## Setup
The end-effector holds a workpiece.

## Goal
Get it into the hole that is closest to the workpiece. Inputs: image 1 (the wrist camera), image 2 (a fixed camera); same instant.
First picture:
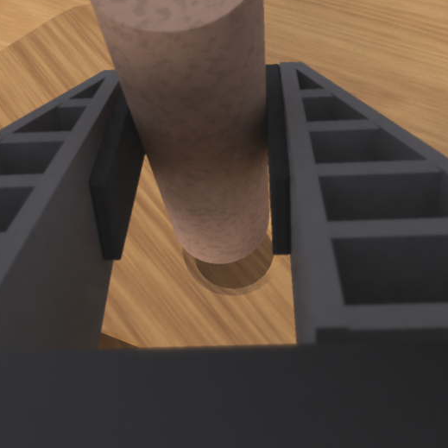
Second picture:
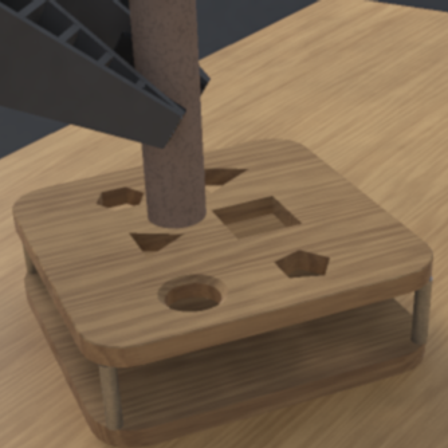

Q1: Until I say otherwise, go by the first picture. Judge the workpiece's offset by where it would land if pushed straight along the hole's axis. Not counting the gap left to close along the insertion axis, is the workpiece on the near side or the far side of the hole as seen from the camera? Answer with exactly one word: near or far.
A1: near
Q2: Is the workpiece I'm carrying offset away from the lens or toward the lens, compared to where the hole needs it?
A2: It's offset toward the lens.
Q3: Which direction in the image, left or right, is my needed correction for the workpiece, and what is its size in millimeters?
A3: Right, 1 mm
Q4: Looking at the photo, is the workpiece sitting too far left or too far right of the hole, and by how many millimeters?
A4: Too far left, 1 mm
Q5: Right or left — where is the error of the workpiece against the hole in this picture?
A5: Left
